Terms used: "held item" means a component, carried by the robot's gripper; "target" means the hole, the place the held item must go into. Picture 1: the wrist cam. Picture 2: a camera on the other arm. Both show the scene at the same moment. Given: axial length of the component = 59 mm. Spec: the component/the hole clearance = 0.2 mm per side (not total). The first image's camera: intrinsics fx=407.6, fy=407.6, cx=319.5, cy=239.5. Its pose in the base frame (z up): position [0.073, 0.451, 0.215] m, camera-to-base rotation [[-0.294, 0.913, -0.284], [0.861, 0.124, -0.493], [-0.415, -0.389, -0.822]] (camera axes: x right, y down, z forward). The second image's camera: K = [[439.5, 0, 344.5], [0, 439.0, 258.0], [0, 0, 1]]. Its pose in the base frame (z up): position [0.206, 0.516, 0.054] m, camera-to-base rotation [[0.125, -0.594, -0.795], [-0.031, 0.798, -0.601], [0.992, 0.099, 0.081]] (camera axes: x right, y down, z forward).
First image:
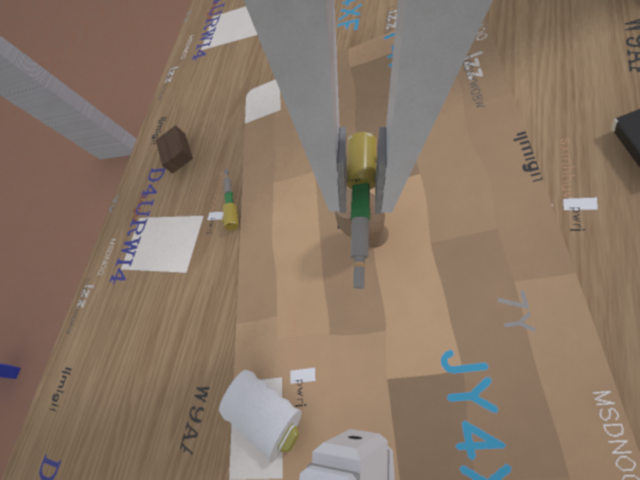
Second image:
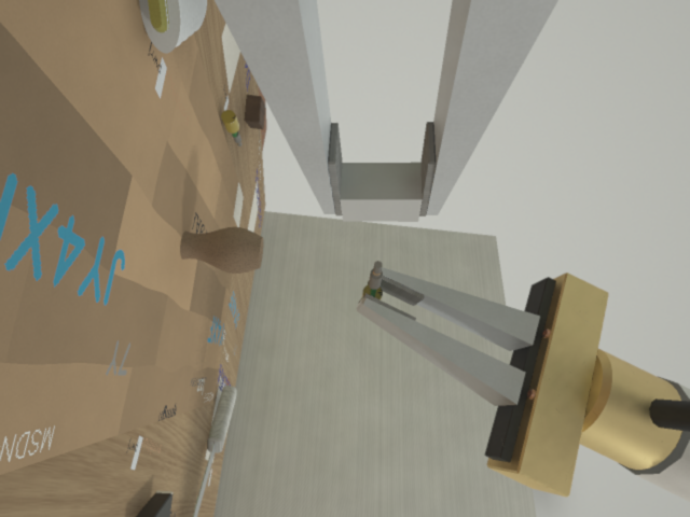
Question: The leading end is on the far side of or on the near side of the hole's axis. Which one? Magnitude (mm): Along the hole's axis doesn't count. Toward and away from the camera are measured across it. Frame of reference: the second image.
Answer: 0.0 mm
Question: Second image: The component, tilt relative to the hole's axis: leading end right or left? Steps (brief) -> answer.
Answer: Leading end at [378, 264]
30 mm back along its center line: [373, 287]
If it were straight, that would be at [378, 288]
The difference has a component of 4.3 px left
At about 1.91 px/mm, that's 4.3 / 1.91 = 2.3 mm
Its rear end leans asin(2.3 / 30) = 4° that way, so its leading end points right
Answer: Right
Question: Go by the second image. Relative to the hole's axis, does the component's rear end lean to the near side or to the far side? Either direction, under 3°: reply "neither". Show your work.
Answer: Leading end at [378, 264]
30 mm back along its center line: [373, 287]
If it were straight, that would be at [378, 288]
The difference has a component of 1.7 px to the far side
At about 1.76 px/mm, that's 1.7 / 1.76 = 1.0 mm
Its rear end leans asin(1.0 / 30) = 2° that way, so its leading end points to the near side
Answer: neither
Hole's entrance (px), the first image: [355, 437]
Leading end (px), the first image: [358, 287]
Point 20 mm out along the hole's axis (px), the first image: [356, 372]
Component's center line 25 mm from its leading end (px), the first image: [360, 220]
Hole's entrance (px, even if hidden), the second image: [378, 207]
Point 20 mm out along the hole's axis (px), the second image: [378, 234]
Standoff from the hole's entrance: 48.3 mm
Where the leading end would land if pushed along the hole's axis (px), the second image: [378, 208]
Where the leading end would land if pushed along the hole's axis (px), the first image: [355, 437]
